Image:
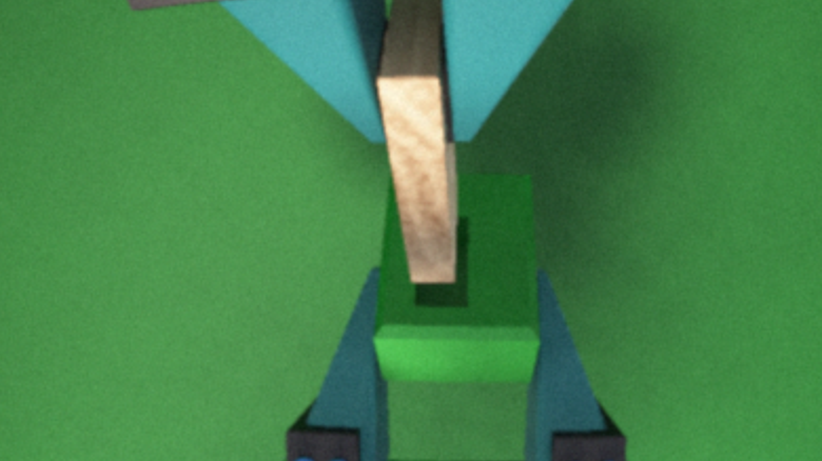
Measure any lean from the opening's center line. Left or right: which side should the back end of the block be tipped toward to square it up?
Right
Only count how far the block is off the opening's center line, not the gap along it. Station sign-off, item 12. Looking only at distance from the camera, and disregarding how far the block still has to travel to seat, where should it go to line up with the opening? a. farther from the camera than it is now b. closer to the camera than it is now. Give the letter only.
a
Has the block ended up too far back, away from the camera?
No
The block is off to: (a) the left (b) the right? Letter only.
a
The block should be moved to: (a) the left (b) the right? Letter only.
b
